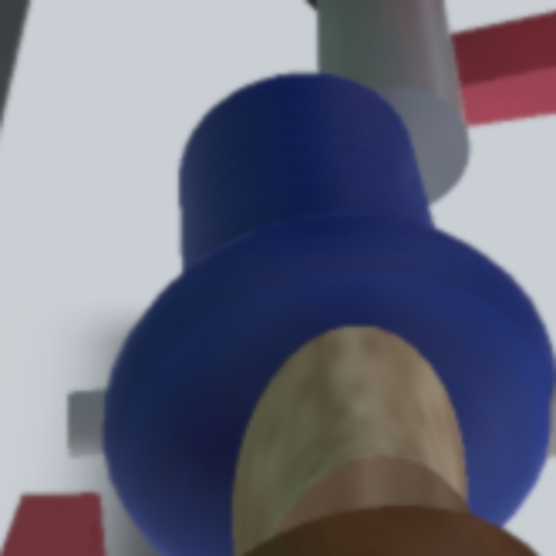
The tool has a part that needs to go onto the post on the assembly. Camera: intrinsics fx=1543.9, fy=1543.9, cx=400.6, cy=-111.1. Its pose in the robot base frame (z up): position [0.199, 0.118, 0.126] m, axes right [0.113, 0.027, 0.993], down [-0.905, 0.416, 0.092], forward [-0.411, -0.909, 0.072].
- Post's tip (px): (394, 151)
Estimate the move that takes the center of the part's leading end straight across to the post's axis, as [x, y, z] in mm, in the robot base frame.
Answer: [1.3, -0.3, 9.6]
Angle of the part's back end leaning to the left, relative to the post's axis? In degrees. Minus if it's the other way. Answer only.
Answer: -5
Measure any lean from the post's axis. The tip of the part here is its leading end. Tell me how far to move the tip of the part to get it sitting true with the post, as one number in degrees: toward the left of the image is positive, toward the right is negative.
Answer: -5°
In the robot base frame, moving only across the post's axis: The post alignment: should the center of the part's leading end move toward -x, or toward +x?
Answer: +x
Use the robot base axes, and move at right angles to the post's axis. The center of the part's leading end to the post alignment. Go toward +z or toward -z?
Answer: +z
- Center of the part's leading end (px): (297, 171)
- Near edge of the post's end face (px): (392, 87)
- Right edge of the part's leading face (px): (413, 159)
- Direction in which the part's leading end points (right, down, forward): [-0.15, -0.42, 0.90]
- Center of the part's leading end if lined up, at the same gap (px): (396, 166)
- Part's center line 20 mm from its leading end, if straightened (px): (297, 307)
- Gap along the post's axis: 3 mm
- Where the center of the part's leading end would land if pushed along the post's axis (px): (297, 156)
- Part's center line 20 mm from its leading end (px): (318, 307)
